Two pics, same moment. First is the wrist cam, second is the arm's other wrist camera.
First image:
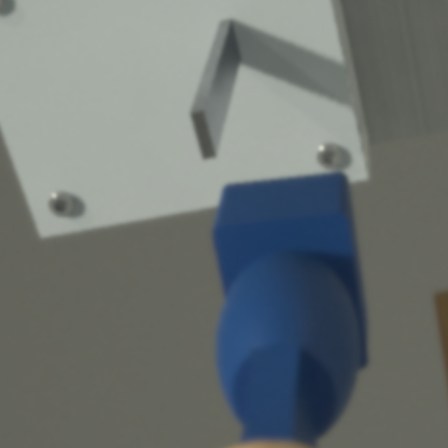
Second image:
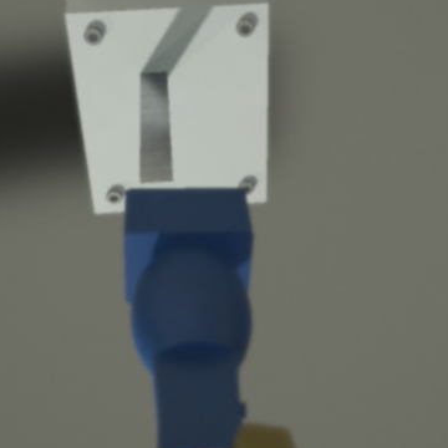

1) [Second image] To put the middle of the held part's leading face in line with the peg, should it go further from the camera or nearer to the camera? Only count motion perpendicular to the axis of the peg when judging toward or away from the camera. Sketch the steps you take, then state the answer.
The second image: leading end at [185, 221], peg at [156, 178]
The first image: leading end at [296, 253], peg at [203, 135]
Let g be the gap along the axis, d the offset away from the second image's camera, and s the offset to the right in the second image
s ≈ 4.4 mm
In the second image it looks 6.6 mm out along the axis: 0.58 g + 0.81 d - 0.02 s = 6.6
In the first image it looks 12.8 mm across the axis (right is positive): -0.88 d + 0.48 s = 12.8
Solving: g = 28.5 mm, d = -12.1 mm
Answer: further
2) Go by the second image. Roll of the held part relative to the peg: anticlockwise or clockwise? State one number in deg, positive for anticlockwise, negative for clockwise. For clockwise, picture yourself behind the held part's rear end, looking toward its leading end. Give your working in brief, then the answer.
Across its leading end, its midline runs from [125, 222] to [243, 220]
Matched to the peg, that would run from [126, 225] to [243, 217]
So it's rolled about 4° clockwise
Answer: -4
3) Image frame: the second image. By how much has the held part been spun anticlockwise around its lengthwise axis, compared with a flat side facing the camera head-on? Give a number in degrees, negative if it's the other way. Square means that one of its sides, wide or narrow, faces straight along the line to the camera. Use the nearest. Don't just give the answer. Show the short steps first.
Across its leading end, its midline runs from [125, 222] to [243, 220]
Square to the camera, that would run from [126, 226] to [243, 217]
So it's rolled about 4° clockwise
Answer: -4
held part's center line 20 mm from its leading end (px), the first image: [288, 349]
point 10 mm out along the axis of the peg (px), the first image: [194, 166]
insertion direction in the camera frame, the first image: [-0.05, -0.51, 0.86]
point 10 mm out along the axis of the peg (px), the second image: [157, 211]
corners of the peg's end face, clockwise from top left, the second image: [139, 176], [172, 173], [173, 181], [140, 183]
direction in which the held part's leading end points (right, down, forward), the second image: [-0.10, -0.58, 0.81]
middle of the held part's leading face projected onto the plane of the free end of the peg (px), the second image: [178, 123]
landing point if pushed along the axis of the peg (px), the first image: [305, 153]
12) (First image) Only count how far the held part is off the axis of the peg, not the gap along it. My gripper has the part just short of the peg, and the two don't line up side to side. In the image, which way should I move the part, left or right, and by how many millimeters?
Left, 12.9 mm
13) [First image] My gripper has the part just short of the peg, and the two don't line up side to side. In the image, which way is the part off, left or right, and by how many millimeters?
Right, 12.9 mm
